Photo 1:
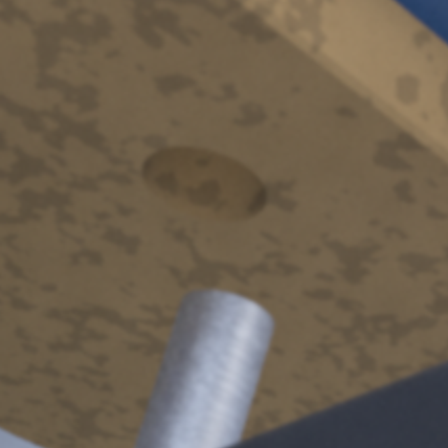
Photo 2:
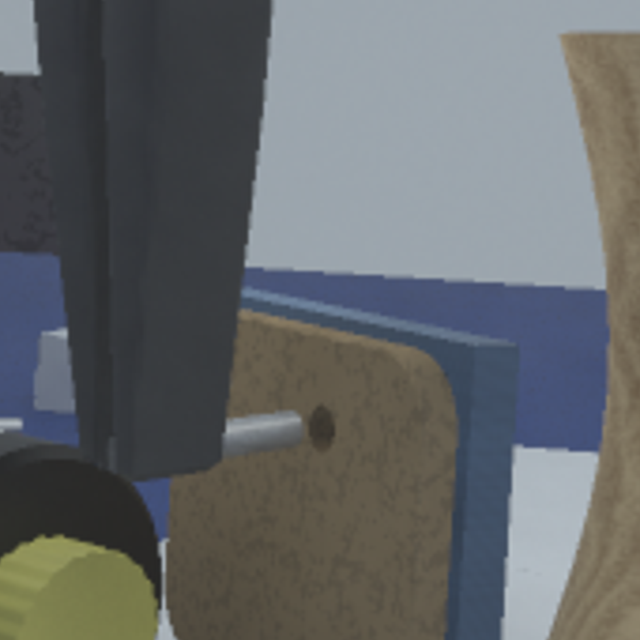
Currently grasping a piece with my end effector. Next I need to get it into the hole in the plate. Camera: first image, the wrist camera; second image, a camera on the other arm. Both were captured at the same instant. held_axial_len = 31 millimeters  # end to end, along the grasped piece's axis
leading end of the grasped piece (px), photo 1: (228, 313)
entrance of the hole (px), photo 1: (204, 185)
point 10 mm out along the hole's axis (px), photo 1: (164, 328)
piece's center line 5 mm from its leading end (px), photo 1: (204, 388)
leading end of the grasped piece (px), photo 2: (293, 428)
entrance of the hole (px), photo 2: (321, 429)
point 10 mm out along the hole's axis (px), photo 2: (268, 432)
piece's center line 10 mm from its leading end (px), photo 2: (238, 437)
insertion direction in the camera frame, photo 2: [0.79, 0.06, 0.62]
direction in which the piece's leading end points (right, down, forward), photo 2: [0.79, -0.03, 0.62]
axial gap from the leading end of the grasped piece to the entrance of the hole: 0.0074 m
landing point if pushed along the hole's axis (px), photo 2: (333, 426)
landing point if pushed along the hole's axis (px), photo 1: (255, 208)
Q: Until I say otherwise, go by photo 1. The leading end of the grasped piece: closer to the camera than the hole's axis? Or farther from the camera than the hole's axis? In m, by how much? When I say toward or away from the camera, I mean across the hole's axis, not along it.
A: 0.0010 m farther
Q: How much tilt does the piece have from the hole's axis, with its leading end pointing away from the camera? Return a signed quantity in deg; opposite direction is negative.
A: -4
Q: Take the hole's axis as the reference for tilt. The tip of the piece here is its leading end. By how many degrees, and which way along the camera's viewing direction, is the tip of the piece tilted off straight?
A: 4° toward the camera
